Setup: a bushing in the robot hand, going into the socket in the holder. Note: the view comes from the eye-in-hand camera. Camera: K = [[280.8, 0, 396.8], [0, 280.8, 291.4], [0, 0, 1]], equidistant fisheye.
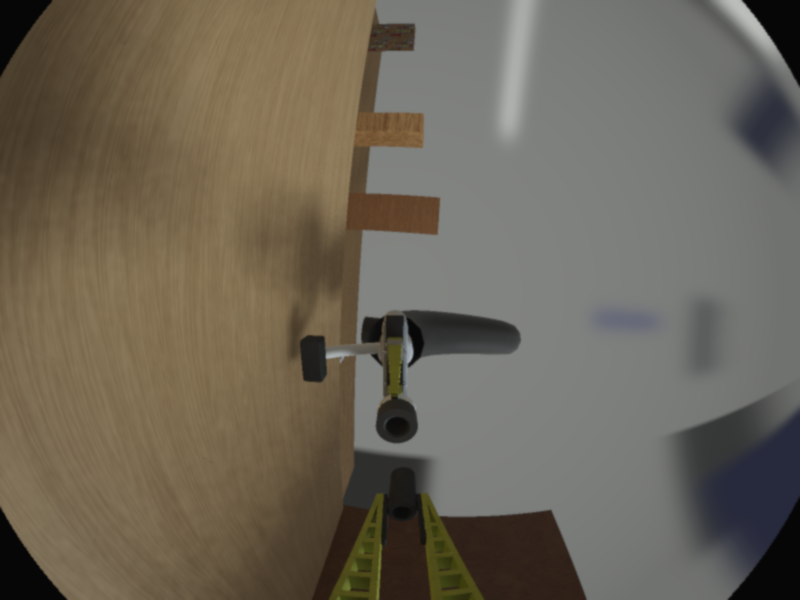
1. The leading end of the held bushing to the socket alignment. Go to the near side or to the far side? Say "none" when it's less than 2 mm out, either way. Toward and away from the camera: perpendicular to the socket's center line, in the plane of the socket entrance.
none
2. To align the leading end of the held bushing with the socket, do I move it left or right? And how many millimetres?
Left, 3.0 mm
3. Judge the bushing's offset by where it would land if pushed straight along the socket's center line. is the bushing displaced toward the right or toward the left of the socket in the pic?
toward the right
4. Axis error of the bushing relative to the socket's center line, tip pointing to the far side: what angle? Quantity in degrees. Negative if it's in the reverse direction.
4
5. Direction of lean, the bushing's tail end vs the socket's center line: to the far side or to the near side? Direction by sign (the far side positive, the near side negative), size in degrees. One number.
-4
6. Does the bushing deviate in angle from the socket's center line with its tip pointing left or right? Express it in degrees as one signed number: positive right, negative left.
2
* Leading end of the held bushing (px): (403, 476)
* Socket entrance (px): (396, 426)
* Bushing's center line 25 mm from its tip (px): (402, 509)
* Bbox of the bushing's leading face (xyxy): [390, 467, 415, 485]
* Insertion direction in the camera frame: [0.00, -0.09, 1.00]
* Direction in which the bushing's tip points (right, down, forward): [0.03, -0.01, 1.00]
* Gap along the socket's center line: 50.0 mm
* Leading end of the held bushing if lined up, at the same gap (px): (397, 477)
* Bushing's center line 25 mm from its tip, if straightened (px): (404, 512)
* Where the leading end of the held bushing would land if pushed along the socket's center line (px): (401, 425)
